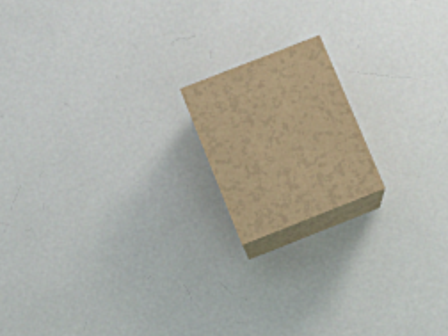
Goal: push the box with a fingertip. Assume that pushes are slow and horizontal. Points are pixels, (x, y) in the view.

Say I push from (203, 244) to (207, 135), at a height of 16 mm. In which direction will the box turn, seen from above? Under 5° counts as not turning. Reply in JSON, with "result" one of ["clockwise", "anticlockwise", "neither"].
{"result": "clockwise"}
